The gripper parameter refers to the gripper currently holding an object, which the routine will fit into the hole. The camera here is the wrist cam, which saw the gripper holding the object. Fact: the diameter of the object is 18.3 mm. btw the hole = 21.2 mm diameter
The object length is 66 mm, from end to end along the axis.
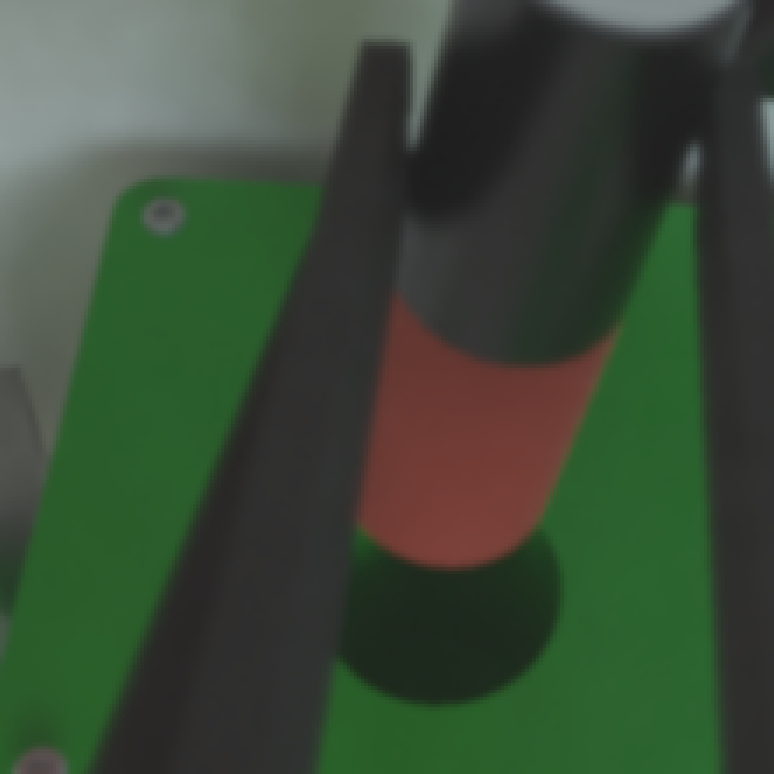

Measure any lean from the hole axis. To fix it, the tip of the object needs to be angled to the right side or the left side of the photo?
It needs to be angled to the right side.

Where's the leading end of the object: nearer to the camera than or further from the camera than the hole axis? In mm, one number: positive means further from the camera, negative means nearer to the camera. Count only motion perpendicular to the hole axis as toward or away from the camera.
5

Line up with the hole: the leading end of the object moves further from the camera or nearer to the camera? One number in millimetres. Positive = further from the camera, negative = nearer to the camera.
-5

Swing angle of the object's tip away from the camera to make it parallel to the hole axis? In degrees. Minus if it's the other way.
-1
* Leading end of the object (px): (442, 468)
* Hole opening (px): (440, 588)
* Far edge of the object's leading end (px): (441, 375)
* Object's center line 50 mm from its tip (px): (570, 84)
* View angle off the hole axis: 28°
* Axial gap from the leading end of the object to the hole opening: 11 mm
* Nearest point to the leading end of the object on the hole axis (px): (439, 522)
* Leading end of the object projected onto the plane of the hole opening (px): (442, 535)
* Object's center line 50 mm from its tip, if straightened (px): (439, 70)
